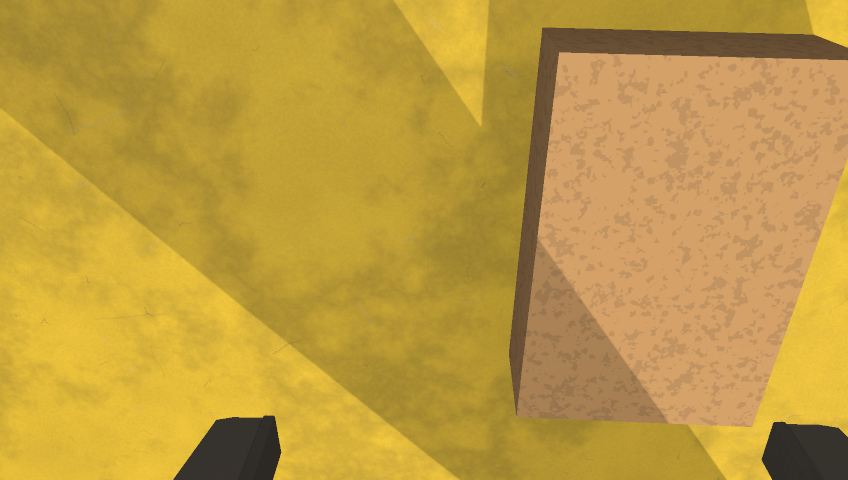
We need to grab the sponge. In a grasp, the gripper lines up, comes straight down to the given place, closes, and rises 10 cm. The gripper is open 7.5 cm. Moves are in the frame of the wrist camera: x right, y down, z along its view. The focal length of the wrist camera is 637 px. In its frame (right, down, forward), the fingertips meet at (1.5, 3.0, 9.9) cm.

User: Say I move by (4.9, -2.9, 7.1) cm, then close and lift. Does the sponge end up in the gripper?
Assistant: Yes.

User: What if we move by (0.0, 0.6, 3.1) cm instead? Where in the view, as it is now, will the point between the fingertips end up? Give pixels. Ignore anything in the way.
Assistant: (495, 418)

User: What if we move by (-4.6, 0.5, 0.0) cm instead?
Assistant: (221, 471)
